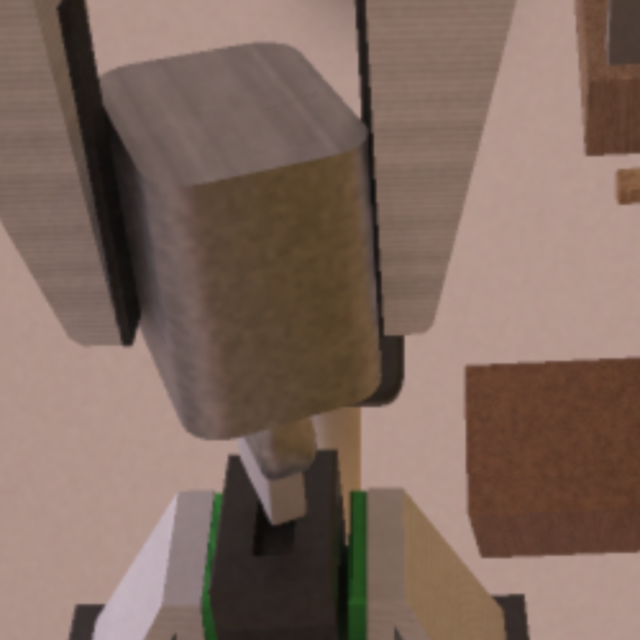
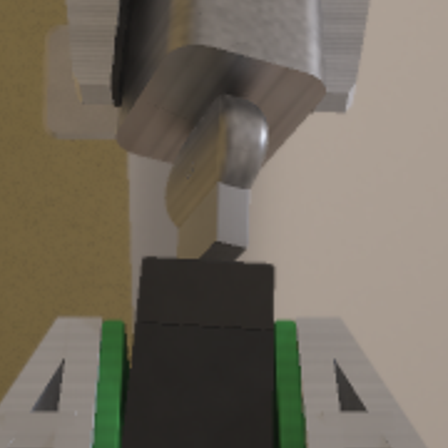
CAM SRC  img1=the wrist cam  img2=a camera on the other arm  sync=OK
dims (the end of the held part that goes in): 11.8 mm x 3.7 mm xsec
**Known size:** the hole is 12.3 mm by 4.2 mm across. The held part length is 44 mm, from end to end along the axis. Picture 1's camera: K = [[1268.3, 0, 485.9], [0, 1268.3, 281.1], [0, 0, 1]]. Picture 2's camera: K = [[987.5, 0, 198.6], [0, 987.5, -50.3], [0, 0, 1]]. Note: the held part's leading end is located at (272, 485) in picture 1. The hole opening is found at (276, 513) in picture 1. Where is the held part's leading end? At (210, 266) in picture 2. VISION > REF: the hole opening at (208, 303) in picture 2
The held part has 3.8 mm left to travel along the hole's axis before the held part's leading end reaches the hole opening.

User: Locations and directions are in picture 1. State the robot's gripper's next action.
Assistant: Turn the held part 22 degrees clockwise, as seen from its tail end. Then push it straight in.
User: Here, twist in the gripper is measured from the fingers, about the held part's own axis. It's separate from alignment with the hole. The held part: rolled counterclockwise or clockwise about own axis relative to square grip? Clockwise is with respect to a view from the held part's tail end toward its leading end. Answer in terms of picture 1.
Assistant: Counterclockwise
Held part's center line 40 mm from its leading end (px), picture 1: (231, 147)
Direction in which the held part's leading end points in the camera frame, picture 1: [-0.01, 0.83, 0.56]
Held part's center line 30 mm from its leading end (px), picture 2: (219, 35)
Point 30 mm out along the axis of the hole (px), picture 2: (222, 61)
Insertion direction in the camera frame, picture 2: [-0.06, 0.74, -0.67]
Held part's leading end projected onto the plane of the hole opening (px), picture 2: (208, 302)
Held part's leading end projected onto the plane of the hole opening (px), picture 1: (276, 512)
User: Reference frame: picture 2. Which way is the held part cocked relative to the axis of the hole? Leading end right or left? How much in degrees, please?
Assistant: Right, 1 degree
